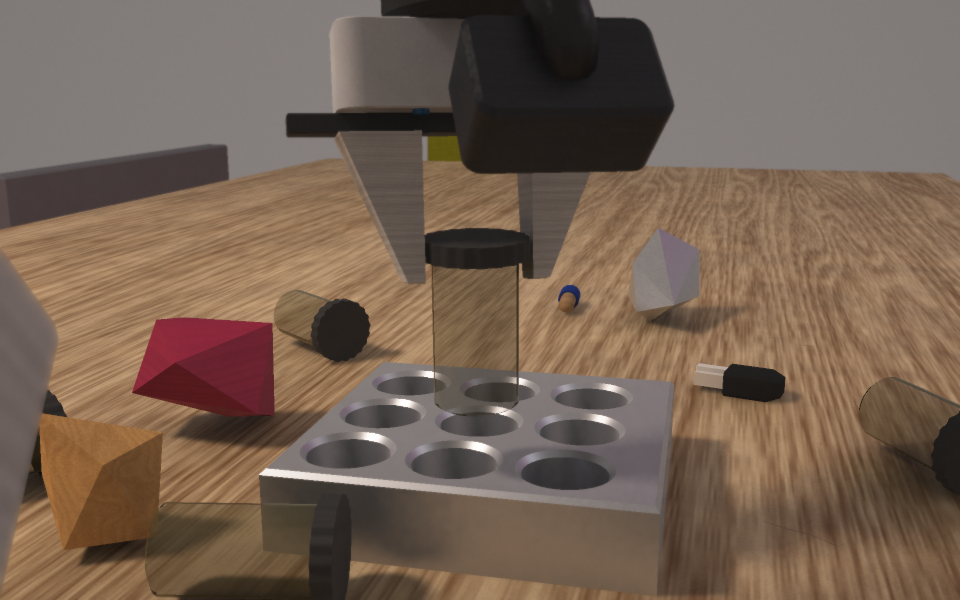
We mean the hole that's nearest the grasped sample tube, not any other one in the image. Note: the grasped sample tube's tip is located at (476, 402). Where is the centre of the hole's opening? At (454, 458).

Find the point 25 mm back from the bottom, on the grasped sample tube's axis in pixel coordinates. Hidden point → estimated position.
(475, 327)

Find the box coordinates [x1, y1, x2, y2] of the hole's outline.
[411, 442, 497, 476]

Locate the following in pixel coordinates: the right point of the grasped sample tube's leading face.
(514, 402)

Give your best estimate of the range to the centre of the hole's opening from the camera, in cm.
32.7 cm

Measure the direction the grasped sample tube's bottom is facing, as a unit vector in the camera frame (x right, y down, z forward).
[0.01, 0.97, 0.25]

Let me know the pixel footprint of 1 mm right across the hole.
3.0

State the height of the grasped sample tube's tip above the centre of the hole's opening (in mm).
22

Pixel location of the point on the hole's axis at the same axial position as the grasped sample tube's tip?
(453, 396)

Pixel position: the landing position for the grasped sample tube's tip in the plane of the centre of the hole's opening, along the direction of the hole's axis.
(476, 466)

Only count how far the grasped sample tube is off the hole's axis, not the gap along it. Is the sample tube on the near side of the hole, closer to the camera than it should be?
Yes

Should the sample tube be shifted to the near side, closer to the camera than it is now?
No

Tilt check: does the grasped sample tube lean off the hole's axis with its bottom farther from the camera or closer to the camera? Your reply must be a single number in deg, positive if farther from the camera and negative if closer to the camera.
1
